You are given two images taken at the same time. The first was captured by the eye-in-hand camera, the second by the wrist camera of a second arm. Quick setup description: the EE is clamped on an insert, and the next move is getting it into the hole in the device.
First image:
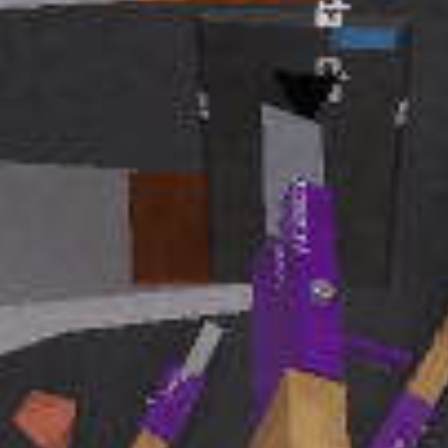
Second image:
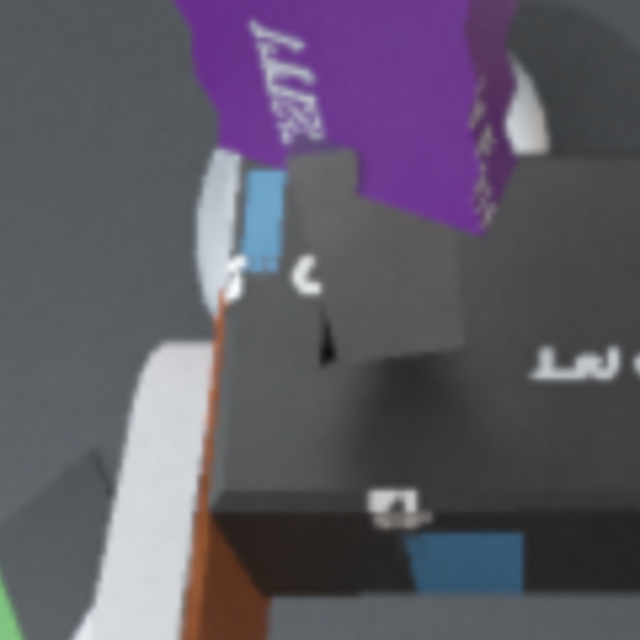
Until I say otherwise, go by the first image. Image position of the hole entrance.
[307, 92]

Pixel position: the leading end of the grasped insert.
[285, 129]

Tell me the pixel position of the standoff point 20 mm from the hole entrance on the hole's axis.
[310, 240]

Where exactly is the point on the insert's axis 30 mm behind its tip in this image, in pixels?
[295, 364]

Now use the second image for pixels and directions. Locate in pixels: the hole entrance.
[361, 308]

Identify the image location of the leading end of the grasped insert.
[397, 325]

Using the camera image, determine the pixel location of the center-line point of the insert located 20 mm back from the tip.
[353, 65]

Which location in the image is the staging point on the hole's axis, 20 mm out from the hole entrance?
[306, 66]

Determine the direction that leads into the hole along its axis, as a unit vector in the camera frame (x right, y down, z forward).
[-0.02, 0.41, 0.91]

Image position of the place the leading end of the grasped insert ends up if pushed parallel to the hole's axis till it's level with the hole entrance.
[401, 346]

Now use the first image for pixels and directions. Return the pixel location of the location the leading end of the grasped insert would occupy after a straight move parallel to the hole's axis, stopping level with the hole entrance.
[284, 112]

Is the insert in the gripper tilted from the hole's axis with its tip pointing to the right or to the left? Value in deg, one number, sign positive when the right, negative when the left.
-1

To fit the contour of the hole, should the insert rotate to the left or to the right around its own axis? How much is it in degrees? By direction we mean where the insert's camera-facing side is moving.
left, 21°

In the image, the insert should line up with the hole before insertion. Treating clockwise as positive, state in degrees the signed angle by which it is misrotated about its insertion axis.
+21°

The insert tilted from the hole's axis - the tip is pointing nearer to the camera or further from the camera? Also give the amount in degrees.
0°

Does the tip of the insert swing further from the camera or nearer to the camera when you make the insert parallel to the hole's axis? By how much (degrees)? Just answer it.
0°

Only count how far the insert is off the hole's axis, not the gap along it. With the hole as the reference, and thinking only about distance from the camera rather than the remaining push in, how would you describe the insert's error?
Further from the camera than the target

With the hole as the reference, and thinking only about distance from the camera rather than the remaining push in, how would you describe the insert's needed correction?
Closer to the camera

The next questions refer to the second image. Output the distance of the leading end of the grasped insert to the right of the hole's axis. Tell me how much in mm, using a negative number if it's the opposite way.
2
